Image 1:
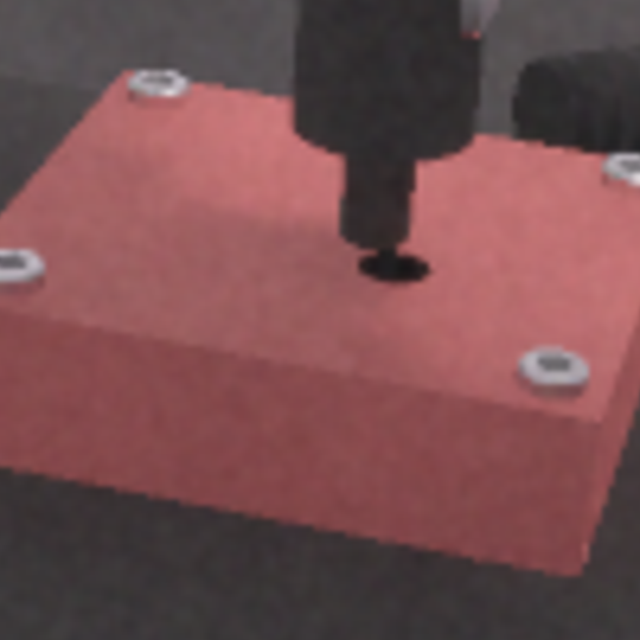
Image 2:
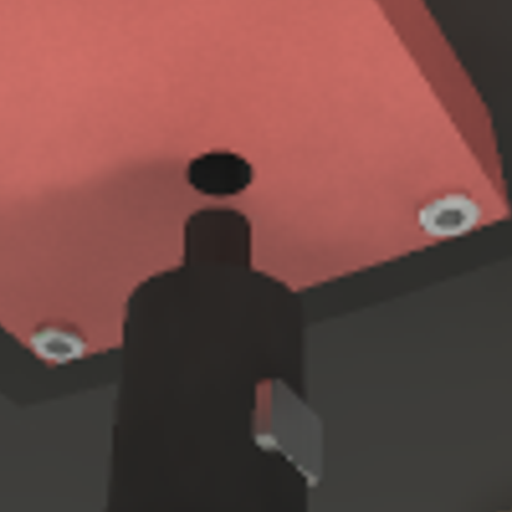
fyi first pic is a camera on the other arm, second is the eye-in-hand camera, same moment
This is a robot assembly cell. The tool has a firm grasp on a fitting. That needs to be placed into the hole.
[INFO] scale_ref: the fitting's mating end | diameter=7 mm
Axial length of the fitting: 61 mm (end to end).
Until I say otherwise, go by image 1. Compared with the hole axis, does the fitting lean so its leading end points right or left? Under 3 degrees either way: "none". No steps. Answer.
none
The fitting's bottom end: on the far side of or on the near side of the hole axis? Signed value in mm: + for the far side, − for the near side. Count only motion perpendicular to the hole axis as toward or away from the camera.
-2.4
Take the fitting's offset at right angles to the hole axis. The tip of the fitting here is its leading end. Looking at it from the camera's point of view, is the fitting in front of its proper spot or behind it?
front
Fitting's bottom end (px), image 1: (374, 235)
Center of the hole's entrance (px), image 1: (394, 267)
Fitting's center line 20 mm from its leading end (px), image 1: (389, 43)
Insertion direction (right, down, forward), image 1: [-0.12, 0.92, 0.38]
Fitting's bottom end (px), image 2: (218, 226)
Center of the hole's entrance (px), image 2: (219, 174)
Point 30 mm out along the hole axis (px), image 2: (215, 420)
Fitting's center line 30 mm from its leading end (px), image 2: (208, 481)
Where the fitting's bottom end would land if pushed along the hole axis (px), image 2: (218, 194)
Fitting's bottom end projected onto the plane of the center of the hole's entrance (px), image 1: (369, 276)
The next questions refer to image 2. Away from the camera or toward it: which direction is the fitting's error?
Away from the camera.
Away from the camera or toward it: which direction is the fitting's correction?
Toward the camera.
